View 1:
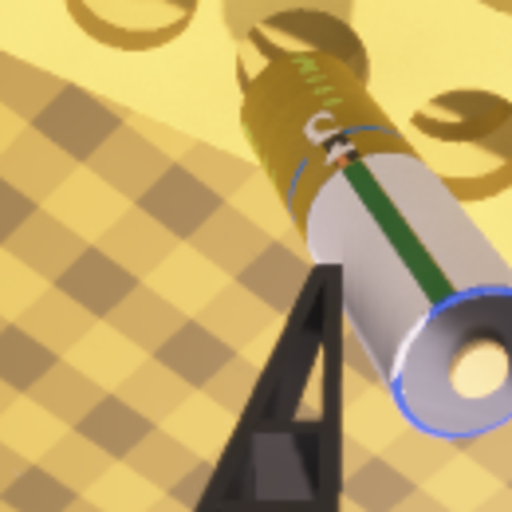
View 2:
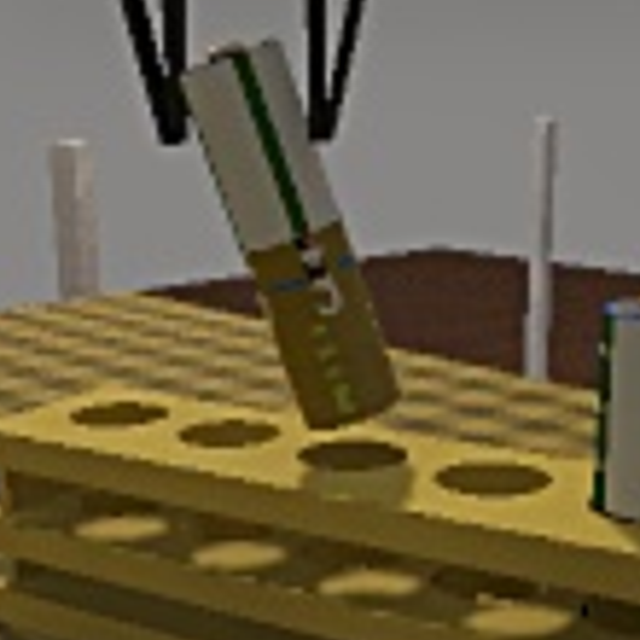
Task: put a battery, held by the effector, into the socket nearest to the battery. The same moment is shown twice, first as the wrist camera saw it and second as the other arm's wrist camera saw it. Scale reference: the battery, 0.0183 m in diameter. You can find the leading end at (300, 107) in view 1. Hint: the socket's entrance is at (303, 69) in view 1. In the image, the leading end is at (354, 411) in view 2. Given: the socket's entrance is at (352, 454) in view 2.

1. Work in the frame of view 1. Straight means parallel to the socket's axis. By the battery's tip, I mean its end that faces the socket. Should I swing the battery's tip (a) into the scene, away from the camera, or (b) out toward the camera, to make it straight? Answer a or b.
b
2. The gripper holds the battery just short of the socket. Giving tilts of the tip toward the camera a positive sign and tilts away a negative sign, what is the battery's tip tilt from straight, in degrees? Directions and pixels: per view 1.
-5°
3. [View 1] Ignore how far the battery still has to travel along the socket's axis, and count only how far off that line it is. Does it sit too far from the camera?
Yes.
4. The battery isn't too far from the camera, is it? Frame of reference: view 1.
Yes, it is.
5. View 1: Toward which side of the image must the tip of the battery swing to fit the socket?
Right
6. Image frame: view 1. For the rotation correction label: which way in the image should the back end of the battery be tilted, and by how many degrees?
Left, 18°
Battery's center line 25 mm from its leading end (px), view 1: (354, 186)
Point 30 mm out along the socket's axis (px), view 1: (295, 175)
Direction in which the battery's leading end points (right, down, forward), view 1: [-0.31, -0.31, 0.90]
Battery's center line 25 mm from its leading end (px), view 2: (307, 281)
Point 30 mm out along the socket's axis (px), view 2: (351, 288)
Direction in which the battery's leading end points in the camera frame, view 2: [0.34, 0.89, 0.32]
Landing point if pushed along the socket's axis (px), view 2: (354, 451)
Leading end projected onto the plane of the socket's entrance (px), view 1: (302, 84)
